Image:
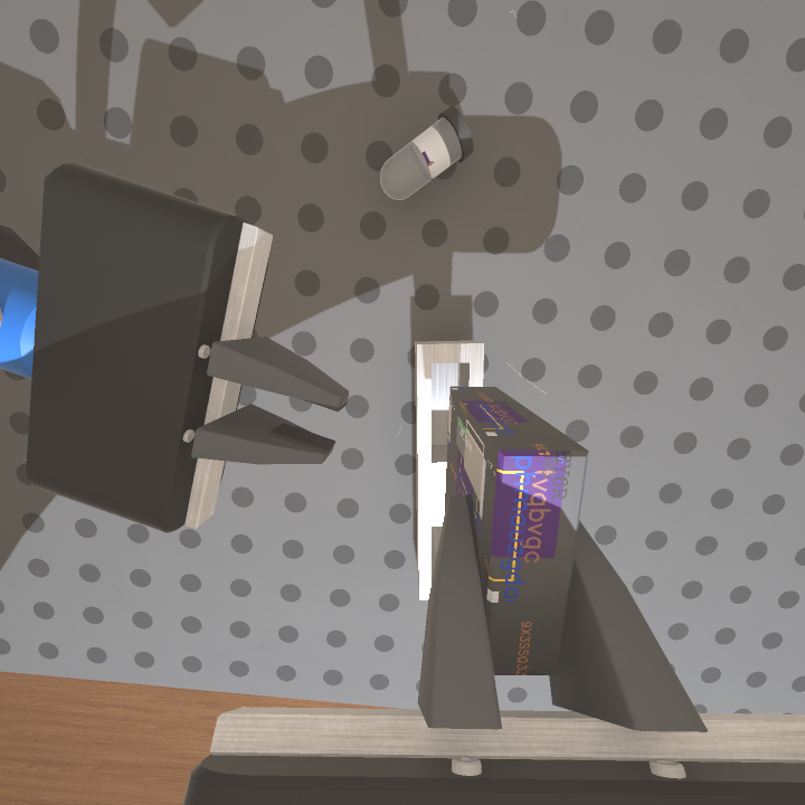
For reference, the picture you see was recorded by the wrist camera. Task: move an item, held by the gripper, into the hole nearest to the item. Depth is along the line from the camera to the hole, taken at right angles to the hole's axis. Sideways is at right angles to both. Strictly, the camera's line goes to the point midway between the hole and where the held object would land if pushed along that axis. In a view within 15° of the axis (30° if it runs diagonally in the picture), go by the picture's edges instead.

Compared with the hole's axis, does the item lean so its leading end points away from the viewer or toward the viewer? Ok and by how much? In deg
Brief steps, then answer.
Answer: Leading end at x=468, y=452
50 mm back along its center line: x=501, y=516
If it were straight, that would be at x=500, y=514
The difference has a component of 1.8 px away from the viewer
At about 3.2 px/mm, that's 1.8 / 3.2 = 0.6 mm
Its tail end leans asin(0.6 / 50) = 1° that way, so its leading end points toward the viewer
Final answer: toward, 1°
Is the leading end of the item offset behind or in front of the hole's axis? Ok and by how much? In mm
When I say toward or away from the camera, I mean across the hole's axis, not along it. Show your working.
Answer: Leading end at x=468, y=452, hole at x=450, y=414
Gap along the axis ≈ 60.3 mm
Pushed straight in, it lands at x=450, y=416
Its miss has a component of 2.0 px away from the viewer
Scale that way ≈ 1.65 px/mm
Offset = 2.0 / 1.65 = 1.2 mm
Final answer: behind, 1.2 mm
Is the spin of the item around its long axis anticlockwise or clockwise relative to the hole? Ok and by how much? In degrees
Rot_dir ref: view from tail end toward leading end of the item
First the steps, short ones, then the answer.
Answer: Across its leading end, its midline runs from x=449, y=452 to x=488, y=452
Matched to the hole, that would run from x=449, y=453 to x=488, y=452
So it's rolled about 2° clockwise
Final answer: clockwise, 2°
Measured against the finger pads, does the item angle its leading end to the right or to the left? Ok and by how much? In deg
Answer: left, 1°
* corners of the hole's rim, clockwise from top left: x=431, y=363, x=469, y=362, x=467, y=462, x=431, y=462
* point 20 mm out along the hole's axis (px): x=454, y=423
